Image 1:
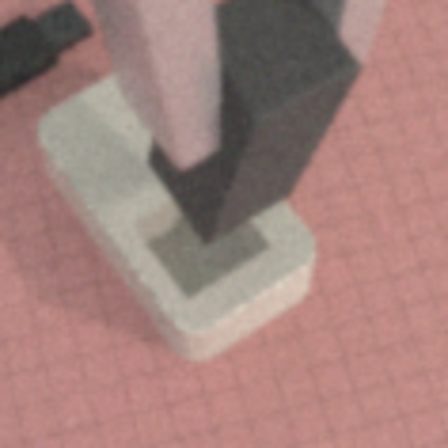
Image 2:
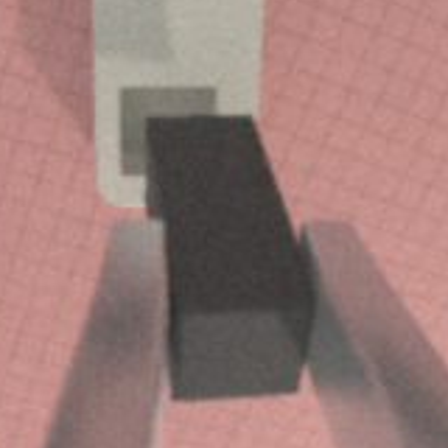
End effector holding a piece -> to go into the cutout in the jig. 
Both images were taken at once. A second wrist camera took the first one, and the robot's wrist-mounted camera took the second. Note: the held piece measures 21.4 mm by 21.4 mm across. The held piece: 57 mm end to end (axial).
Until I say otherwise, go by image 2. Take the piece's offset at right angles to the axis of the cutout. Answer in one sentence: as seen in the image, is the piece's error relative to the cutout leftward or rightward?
Its error is rightward.
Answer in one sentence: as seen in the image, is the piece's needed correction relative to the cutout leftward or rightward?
Its needed correction is leftward.
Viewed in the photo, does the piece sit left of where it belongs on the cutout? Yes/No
No
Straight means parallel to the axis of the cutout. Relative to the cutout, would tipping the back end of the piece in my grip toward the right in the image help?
No
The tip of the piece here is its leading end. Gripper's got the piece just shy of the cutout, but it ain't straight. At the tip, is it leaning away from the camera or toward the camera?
Toward
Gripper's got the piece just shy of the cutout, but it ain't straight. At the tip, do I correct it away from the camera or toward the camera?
Away
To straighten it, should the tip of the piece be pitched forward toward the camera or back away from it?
The tip should be pitched back away from the camera.
